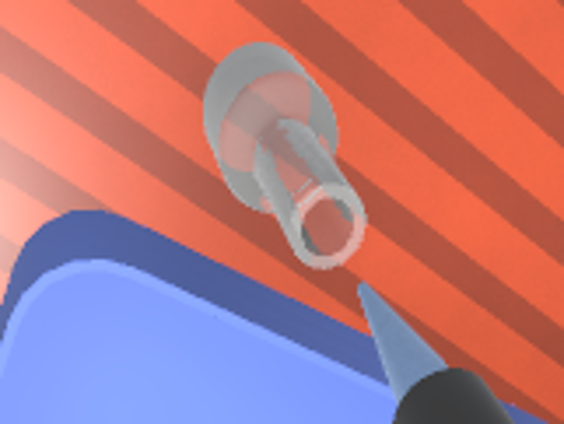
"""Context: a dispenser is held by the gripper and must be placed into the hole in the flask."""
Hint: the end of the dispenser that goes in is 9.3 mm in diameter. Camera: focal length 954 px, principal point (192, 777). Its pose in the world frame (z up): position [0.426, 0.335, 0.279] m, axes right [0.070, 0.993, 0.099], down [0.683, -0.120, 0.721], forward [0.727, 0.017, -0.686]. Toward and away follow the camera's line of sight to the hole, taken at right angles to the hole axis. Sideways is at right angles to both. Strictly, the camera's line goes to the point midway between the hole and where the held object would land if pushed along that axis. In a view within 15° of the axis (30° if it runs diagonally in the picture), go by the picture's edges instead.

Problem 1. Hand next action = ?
It's lined up and straight, so slide it straight in.

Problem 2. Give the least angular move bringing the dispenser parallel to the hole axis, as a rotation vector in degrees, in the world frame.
[0, 0, 0]

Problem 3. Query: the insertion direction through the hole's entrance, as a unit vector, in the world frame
[0.00, 0.00, -1.00]

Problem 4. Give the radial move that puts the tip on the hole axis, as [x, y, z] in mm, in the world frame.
[0.0, 0.2, 0.0]
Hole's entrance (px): (327, 227)
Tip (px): (362, 287)
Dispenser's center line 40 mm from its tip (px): (429, 397)
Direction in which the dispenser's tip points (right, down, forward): [-0.10, -0.72, 0.69]
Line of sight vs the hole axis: 21 degrees
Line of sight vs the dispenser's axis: 24 degrees
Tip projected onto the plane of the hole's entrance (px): (326, 227)
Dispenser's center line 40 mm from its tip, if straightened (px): (429, 399)
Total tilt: 0 degrees
